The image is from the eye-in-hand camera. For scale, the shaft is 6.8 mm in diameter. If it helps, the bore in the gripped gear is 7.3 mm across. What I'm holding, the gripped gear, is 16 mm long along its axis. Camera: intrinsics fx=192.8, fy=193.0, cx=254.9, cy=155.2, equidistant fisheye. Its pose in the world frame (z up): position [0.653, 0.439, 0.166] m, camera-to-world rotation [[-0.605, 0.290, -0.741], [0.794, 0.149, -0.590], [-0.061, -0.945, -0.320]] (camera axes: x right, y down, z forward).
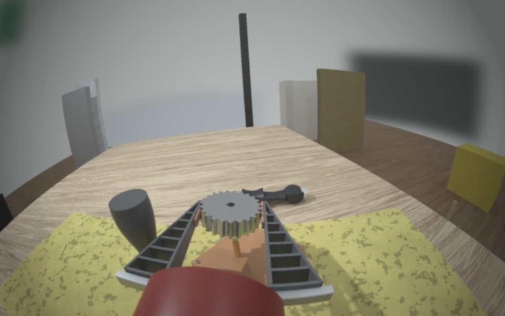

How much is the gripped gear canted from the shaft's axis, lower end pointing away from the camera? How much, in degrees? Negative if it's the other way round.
-1.0
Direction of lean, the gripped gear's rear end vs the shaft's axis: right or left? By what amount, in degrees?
8.4 degrees right
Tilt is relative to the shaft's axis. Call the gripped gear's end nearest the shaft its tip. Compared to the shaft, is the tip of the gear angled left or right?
Left.
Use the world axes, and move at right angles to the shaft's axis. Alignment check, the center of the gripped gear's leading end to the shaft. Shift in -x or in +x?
-x
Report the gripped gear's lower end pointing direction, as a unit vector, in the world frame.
[0.12, -0.08, -0.99]
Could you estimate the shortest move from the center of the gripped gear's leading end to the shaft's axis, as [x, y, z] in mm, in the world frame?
[-2.8, -1.3, 0.0]
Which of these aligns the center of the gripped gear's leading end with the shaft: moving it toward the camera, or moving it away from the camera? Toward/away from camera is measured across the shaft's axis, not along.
Away
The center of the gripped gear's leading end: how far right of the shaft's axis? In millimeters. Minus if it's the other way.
-1.2
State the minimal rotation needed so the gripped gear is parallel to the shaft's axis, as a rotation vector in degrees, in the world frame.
[5, 7, 0]
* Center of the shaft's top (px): [235, 239]
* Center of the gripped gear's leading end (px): [230, 219]
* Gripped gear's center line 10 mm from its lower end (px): [230, 210]
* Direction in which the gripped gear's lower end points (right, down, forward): [-0.08, 0.96, 0.28]
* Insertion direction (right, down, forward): [0.06, 0.95, 0.32]
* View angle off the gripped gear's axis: 54.6 degrees
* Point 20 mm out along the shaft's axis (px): [232, 223]
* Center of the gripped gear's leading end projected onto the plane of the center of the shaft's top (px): [234, 241]
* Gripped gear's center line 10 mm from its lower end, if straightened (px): [229, 210]
